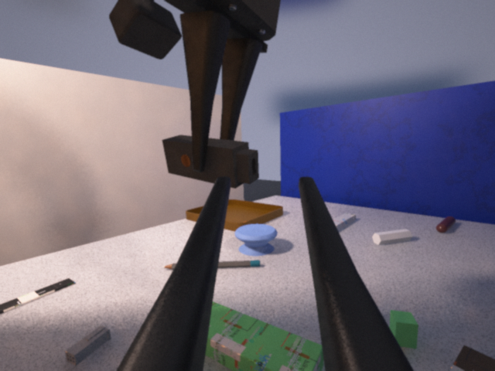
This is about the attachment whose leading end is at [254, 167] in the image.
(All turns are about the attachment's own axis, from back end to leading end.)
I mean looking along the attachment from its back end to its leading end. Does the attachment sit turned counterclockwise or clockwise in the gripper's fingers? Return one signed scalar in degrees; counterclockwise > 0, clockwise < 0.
-13
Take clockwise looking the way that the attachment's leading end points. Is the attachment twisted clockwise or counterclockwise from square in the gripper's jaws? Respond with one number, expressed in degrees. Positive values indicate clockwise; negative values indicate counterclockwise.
13
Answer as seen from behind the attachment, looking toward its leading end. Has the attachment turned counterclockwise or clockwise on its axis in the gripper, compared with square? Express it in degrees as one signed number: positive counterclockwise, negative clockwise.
-13
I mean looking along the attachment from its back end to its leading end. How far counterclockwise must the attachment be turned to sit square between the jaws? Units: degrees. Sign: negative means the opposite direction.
13
